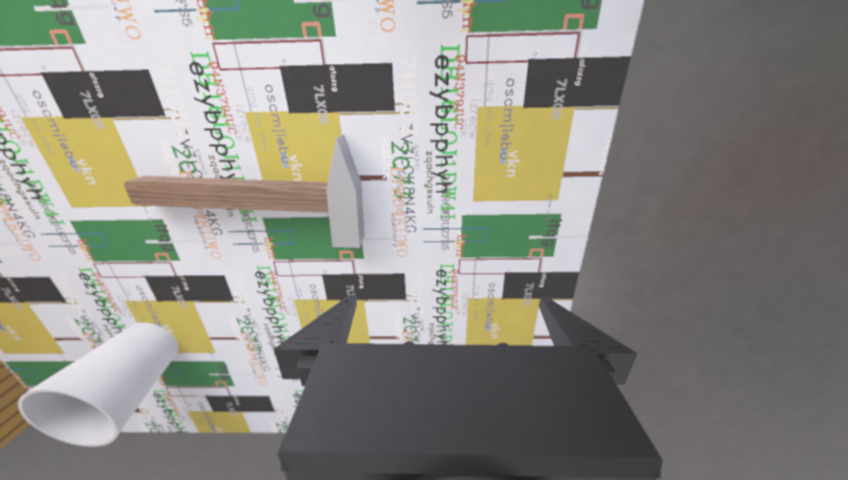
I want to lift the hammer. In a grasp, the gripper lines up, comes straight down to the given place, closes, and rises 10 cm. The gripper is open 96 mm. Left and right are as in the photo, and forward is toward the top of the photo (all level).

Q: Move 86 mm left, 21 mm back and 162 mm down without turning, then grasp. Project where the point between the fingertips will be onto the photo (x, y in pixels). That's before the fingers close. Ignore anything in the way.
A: (355, 217)

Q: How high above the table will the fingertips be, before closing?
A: 7 mm

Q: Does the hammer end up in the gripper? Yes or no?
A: Yes

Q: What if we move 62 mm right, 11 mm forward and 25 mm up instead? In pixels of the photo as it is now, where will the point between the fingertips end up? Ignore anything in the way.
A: (593, 316)

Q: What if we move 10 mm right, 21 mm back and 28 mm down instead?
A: (459, 299)
